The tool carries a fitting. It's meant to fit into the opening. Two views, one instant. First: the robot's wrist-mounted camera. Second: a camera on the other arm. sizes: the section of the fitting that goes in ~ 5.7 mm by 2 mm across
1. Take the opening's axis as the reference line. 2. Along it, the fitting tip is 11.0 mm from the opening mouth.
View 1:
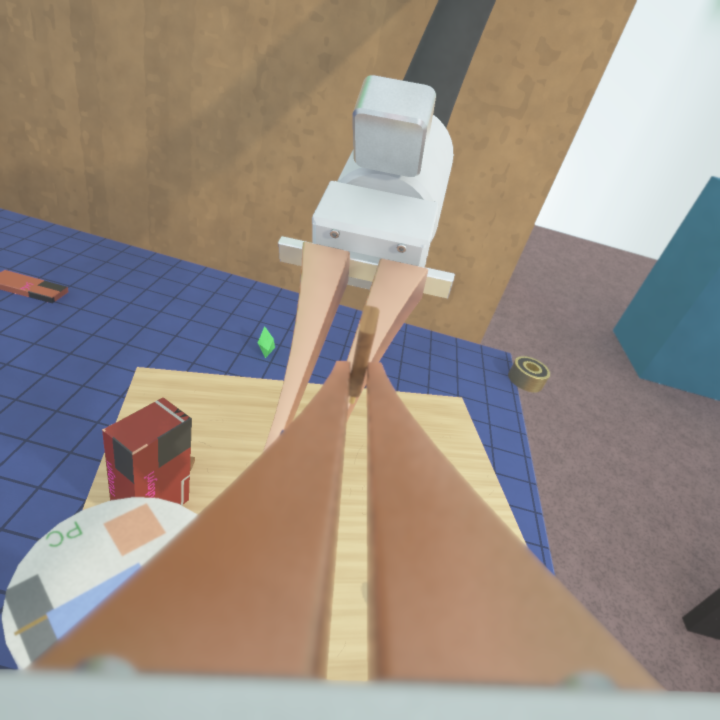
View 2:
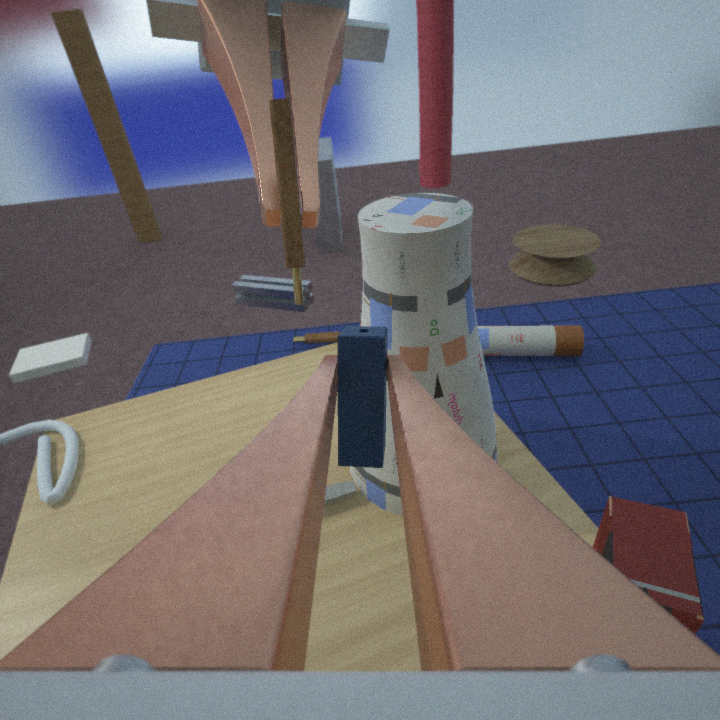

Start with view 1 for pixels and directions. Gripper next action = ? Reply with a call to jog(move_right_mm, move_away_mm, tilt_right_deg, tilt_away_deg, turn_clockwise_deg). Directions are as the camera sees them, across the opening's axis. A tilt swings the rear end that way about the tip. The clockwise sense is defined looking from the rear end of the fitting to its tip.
jog(-23.4, -16.0, -4, 1, 10)
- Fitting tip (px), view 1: (352, 397)
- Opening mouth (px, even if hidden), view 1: (289, 456)
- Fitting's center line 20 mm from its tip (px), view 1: (358, 368)
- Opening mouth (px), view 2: (363, 330)
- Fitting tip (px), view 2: (299, 303)
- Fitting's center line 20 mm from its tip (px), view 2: (291, 222)
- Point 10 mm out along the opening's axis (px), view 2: (364, 298)
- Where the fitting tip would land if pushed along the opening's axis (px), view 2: (300, 345)
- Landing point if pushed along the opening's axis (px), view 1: (351, 411)

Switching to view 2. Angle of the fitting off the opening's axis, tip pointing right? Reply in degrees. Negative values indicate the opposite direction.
4

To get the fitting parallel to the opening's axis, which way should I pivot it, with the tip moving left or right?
Left
